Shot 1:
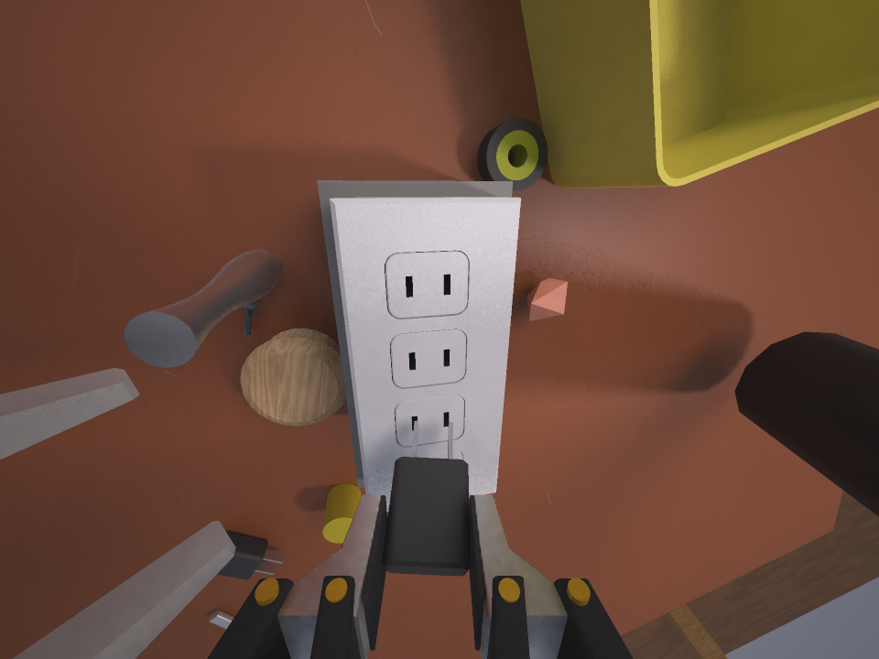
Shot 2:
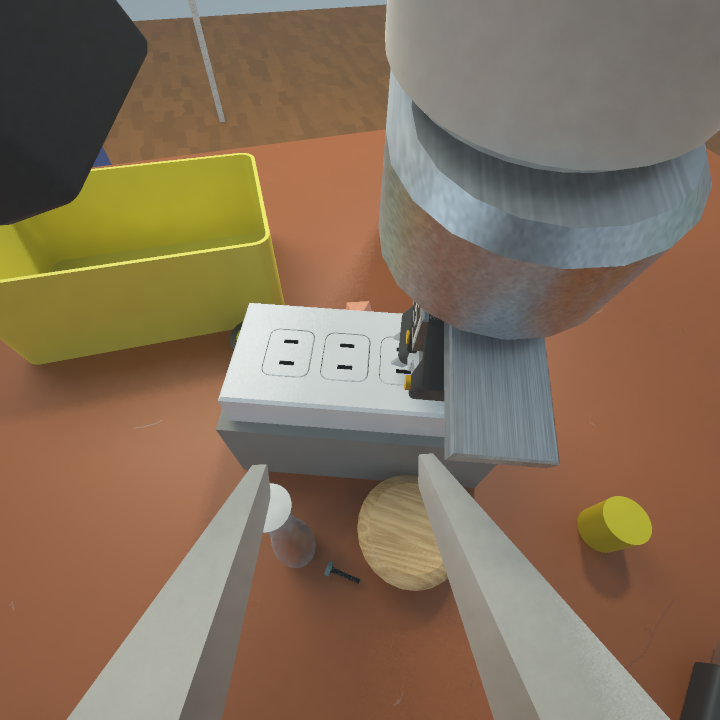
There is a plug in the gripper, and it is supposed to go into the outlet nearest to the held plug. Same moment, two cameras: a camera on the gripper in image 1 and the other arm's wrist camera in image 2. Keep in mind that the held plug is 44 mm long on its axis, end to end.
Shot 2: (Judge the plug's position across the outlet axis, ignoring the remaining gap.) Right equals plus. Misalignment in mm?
-3 mm

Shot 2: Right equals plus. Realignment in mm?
3 mm

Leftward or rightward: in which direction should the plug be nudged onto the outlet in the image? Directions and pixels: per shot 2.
Rightward

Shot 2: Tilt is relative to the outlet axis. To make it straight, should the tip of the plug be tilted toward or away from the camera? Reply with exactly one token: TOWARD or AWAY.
TOWARD

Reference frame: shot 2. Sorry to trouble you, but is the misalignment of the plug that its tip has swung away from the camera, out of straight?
Yes

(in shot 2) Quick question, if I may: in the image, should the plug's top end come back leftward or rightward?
It should come back 25° leftward.

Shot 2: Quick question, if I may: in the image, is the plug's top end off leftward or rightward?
It is off 25° rightward.

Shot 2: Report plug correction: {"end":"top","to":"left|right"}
{"end":"top","to":"left"}
